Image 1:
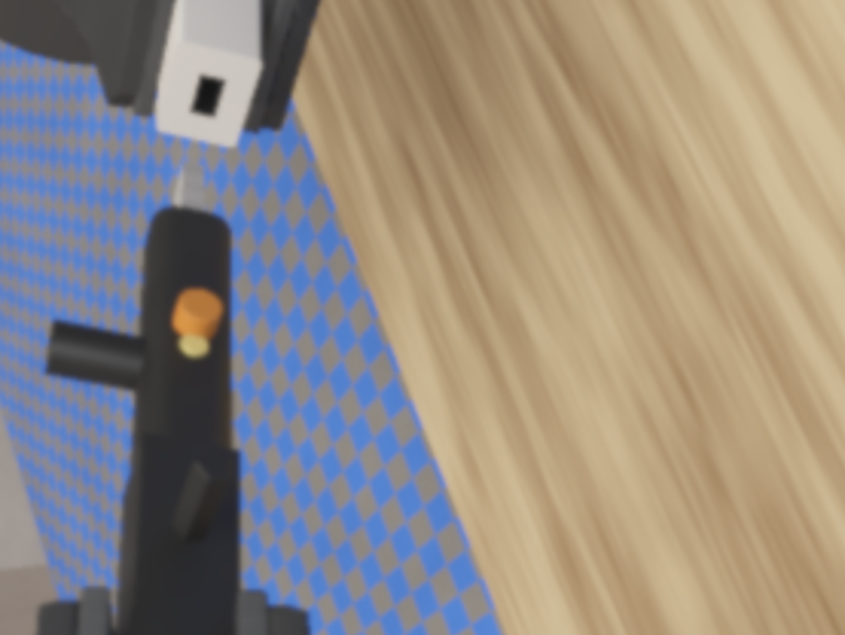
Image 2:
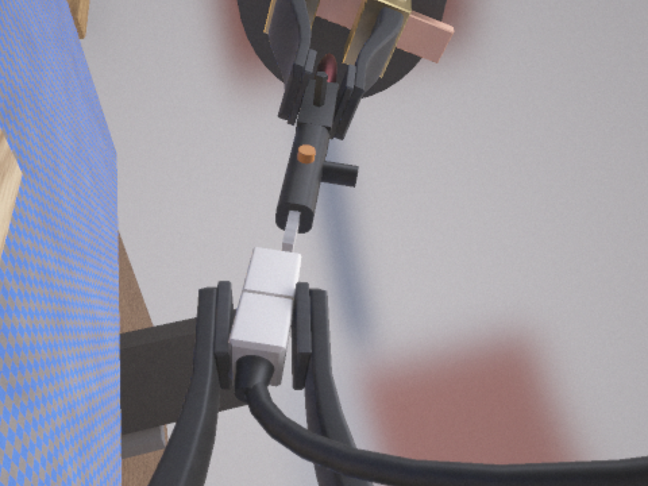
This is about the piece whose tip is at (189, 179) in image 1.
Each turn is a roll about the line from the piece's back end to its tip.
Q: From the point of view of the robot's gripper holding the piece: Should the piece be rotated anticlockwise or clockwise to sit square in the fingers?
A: Anticlockwise
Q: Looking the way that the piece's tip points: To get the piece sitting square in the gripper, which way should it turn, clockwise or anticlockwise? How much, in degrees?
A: 12 deg anticlockwise
